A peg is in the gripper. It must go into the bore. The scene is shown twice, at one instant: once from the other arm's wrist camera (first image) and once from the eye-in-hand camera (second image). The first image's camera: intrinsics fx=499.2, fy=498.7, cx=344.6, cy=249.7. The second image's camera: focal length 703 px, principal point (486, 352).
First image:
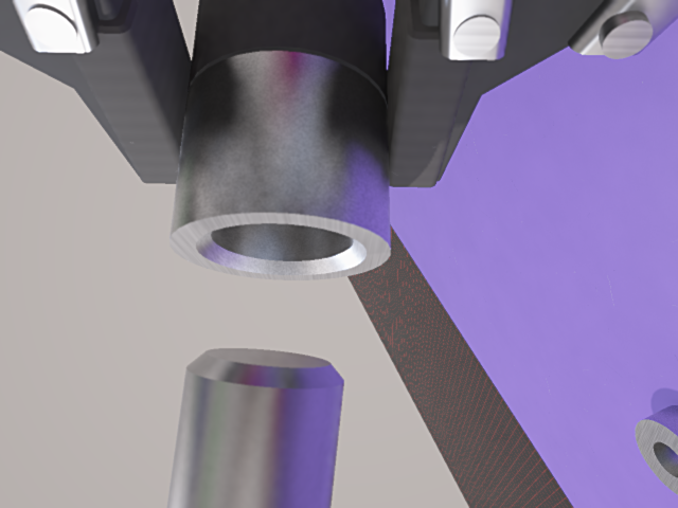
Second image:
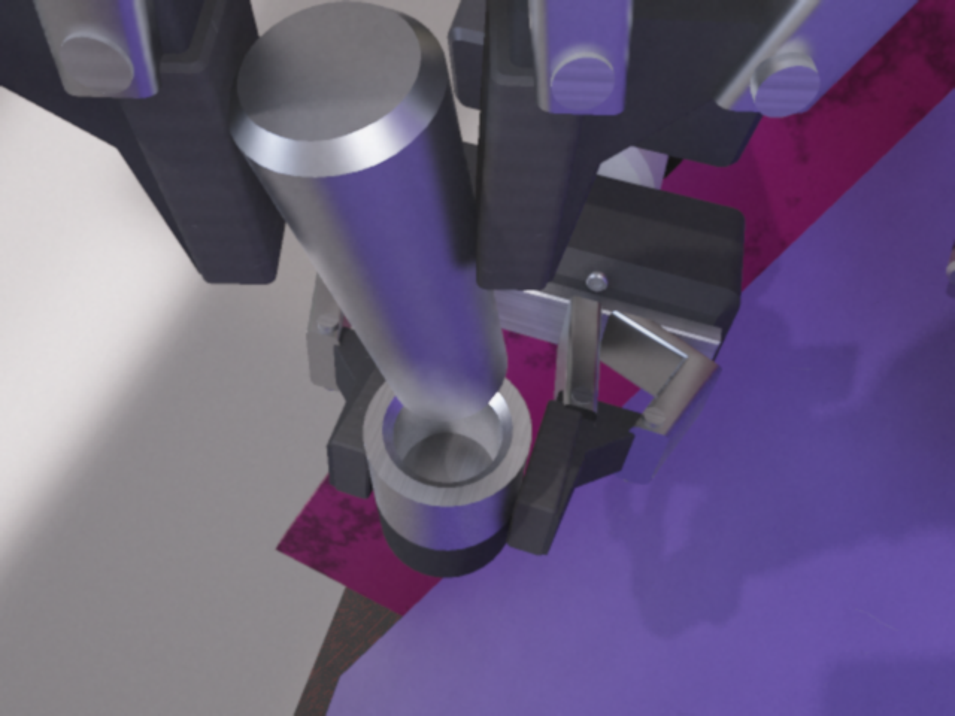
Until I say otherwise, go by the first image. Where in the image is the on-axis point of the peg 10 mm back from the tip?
(258, 442)
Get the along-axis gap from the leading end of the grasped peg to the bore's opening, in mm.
14.0 mm
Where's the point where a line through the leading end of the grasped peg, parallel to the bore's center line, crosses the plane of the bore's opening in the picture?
(275, 247)
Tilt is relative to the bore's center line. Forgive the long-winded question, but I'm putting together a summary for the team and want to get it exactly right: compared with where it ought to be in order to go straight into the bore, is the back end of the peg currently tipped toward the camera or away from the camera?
Away
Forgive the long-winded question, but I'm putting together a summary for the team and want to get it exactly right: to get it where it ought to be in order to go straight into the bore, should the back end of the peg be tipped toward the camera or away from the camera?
Toward
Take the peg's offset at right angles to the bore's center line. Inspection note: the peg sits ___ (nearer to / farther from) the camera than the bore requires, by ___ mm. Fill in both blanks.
Nearer to, 2.6 mm
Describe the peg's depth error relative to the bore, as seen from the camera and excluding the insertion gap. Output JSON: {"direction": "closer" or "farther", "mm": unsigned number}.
{"direction": "closer", "mm": 2.6}
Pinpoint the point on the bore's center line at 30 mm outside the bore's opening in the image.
(270, 499)
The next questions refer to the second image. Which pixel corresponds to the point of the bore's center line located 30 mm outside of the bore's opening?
(448, 322)
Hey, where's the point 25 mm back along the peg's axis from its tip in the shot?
(418, 291)
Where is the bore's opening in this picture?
(447, 427)
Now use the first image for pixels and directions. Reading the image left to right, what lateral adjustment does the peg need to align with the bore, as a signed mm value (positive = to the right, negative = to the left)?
+1.1 mm
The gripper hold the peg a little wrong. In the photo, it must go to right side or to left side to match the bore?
Right side
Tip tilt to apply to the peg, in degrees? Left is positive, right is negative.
+4°
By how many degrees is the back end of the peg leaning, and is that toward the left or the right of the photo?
4°, toward the left.
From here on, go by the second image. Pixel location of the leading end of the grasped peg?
(449, 369)
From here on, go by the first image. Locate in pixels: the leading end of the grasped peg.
(269, 357)
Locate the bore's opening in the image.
(282, 253)
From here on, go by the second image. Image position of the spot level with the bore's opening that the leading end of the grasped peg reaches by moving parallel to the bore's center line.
(449, 412)
